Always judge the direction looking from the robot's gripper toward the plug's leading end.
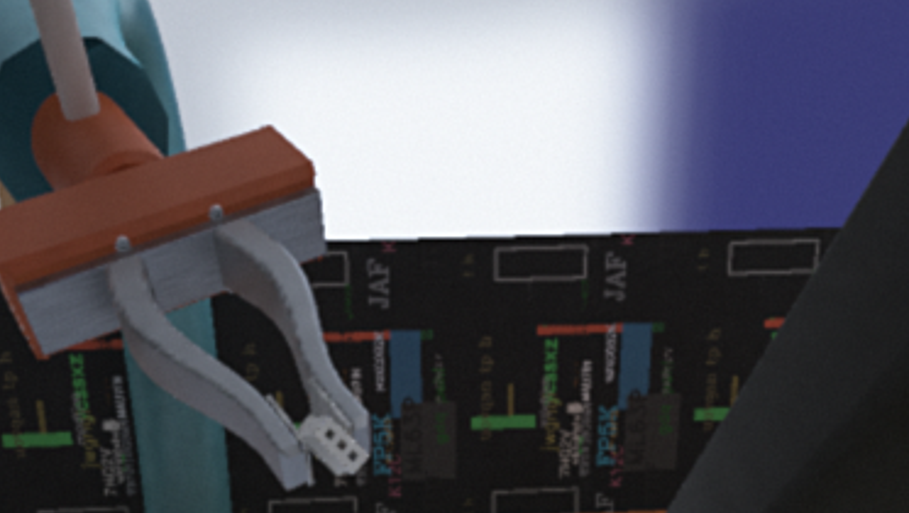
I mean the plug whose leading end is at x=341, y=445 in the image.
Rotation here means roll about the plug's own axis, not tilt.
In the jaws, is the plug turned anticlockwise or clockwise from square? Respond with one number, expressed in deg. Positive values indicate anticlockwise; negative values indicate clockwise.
-27
